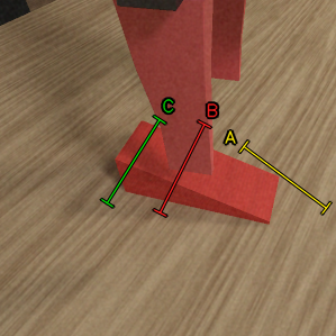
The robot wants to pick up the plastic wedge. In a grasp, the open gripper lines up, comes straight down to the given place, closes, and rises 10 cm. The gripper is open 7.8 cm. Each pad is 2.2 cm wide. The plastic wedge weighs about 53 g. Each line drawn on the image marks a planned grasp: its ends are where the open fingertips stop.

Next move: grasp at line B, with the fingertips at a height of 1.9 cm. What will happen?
It's held firmly, and lifts cleanly.
